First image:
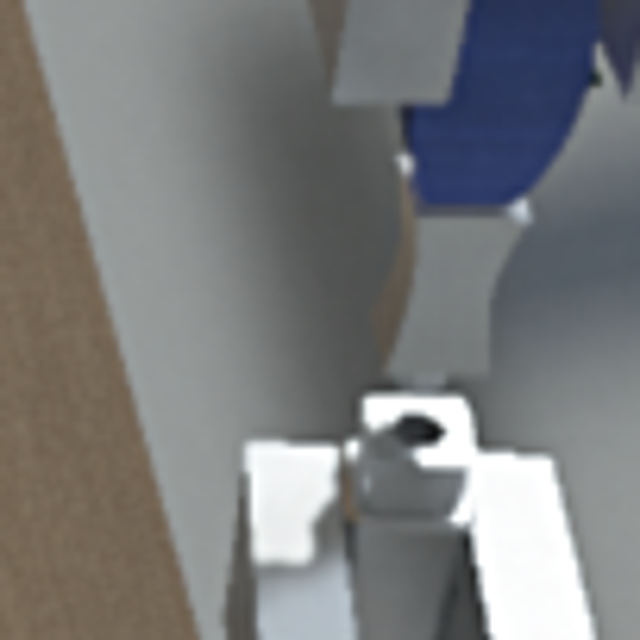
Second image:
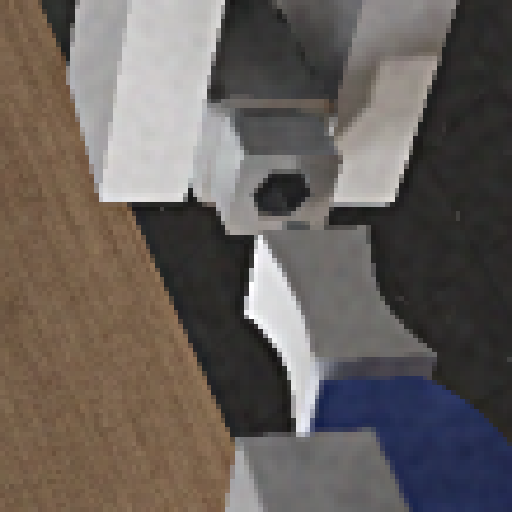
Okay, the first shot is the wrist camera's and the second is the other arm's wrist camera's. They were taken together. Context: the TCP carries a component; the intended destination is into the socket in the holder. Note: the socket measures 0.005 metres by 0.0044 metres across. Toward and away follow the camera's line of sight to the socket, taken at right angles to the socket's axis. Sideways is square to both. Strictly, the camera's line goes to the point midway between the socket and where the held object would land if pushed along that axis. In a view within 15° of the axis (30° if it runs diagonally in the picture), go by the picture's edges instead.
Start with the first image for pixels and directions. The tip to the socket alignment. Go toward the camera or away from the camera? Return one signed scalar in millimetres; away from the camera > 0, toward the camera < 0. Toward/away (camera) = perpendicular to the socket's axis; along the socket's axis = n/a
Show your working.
The first image: tip at (417, 390), socket at (419, 429)
The second image: tip at (289, 234), socket at (283, 195)
Let g be the gap along the axis, d the offset away from the first image's camera, and s the offset to the right in the first image
s ≈ -0.9 mm
In the first image it looks 3.4 mm out along the axis: 0.74 g + 0.67 d = 3.4
In the second image it looks -0.9 mm across the axis (right is positive): -0.72 d - 0.69 s = -0.9
Solving: g = 2.7 mm, d = 2.1 mm
Final answer: -2.1
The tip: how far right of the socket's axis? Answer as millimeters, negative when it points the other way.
-0.9
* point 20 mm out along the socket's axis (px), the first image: (460, 252)
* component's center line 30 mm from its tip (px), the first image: (482, 105)
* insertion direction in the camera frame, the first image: [-0.03, 0.75, 0.66]
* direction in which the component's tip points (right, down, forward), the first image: [-0.03, 0.75, 0.66]
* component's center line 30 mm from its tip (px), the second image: (397, 474)
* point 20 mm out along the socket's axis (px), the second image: (349, 337)
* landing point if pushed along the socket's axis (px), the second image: (281, 217)
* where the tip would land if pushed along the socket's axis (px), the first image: (412, 412)
